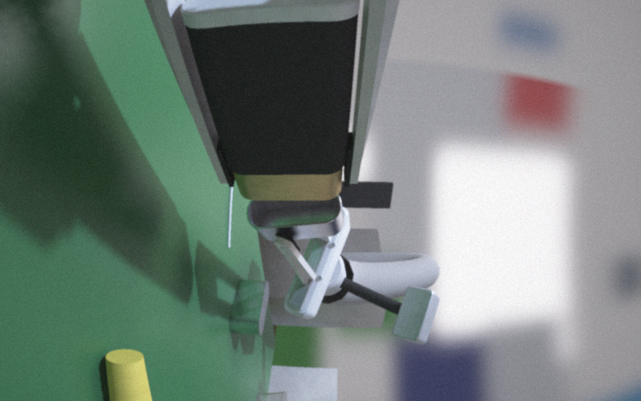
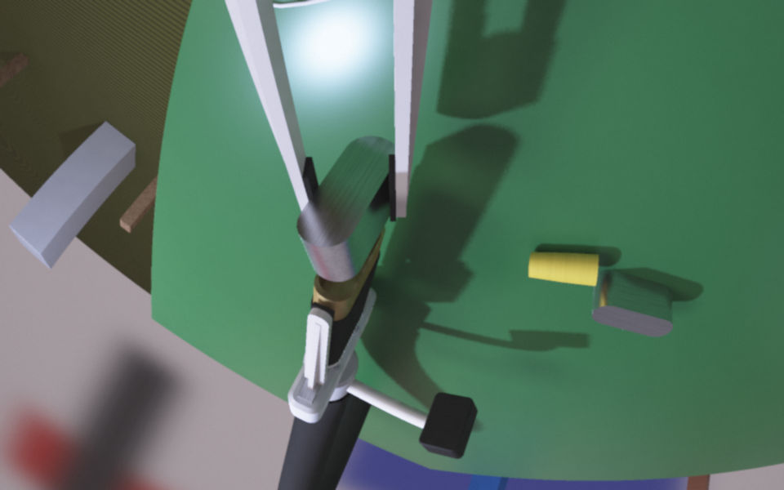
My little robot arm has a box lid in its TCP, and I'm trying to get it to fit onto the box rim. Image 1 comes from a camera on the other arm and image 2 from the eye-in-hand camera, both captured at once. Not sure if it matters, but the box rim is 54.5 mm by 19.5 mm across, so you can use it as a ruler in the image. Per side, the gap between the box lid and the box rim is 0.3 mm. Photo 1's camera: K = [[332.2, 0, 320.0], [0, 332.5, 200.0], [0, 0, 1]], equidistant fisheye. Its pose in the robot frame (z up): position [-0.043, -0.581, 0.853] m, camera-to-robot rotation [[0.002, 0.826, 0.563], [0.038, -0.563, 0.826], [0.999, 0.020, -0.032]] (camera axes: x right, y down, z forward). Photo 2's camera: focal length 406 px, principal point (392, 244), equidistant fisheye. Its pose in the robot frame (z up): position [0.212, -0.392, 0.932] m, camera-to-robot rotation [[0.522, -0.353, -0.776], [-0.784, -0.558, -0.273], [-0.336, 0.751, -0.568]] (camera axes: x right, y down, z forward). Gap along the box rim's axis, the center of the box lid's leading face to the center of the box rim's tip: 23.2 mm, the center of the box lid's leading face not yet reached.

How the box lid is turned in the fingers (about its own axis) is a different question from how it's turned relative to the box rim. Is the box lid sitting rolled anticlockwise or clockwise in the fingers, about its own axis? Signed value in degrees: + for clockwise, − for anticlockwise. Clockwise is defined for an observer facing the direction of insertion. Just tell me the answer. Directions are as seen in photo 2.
+24.6
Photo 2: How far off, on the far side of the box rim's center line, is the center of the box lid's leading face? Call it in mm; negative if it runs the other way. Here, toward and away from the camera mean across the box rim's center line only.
0.0
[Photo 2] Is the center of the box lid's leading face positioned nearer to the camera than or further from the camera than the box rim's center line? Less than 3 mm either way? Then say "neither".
neither
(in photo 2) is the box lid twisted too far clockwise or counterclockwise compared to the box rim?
clockwise
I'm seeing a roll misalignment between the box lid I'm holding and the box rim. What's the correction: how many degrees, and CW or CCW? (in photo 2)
2.2° CCW
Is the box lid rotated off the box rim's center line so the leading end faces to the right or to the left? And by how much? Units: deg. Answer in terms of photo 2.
12.8° right
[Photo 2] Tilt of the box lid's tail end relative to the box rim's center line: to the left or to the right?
Left
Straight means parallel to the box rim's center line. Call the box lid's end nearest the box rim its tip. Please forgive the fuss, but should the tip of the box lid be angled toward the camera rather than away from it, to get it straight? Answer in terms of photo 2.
Yes
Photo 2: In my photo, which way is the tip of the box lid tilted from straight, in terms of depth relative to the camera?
Away from the camera
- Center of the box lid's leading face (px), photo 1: (292, 208)
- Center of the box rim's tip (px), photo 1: (289, 184)
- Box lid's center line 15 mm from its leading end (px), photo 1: (297, 216)
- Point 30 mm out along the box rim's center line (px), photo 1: (293, 214)
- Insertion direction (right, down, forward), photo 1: [0.00, -0.55, -0.84]
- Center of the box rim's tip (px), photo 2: (351, 254)
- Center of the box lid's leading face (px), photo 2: (357, 225)
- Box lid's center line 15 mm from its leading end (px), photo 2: (353, 205)
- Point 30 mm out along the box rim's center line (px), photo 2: (359, 216)
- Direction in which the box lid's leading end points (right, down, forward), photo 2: [0.04, 0.52, 0.85]
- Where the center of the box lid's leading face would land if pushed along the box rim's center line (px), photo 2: (351, 254)
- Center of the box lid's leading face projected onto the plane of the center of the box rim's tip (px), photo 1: (289, 185)
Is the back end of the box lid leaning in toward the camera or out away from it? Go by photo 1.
away
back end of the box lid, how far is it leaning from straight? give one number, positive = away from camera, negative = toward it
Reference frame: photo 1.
+9.9°
